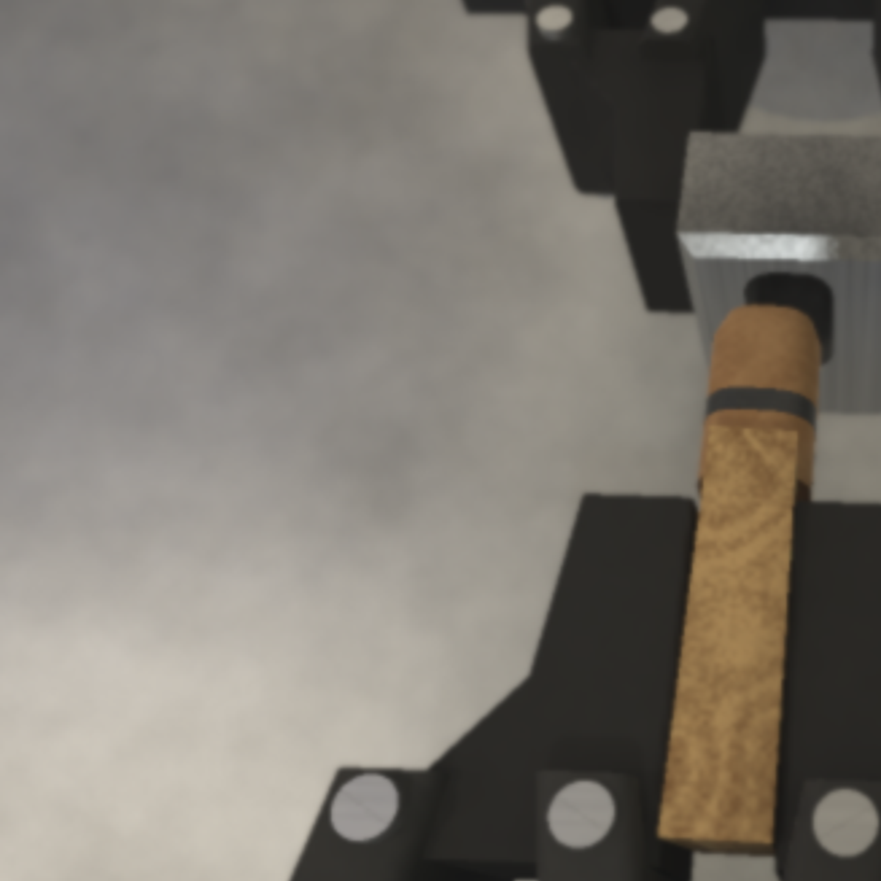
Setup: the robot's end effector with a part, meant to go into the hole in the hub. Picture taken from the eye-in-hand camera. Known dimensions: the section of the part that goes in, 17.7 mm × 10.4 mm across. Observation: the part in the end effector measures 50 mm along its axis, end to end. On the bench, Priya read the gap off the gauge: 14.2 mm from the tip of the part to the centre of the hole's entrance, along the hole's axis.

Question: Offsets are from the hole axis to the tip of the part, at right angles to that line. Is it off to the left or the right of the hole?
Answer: left
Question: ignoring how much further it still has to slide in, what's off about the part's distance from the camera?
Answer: it's too close
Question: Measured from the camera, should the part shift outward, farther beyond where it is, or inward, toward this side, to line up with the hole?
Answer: Outward
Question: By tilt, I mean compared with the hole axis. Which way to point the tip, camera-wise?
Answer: Away from the camera.
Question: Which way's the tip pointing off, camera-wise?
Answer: Toward the camera.
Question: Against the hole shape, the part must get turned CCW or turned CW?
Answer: CCW
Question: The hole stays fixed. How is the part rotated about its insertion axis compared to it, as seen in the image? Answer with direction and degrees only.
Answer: clockwise 3 degrees
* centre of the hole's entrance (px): (790, 324)
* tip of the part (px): (770, 351)
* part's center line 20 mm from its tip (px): (755, 527)
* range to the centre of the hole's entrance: 11.3 cm
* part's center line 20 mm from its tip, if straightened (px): (758, 524)
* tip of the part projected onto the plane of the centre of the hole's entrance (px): (778, 245)
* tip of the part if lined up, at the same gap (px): (784, 421)
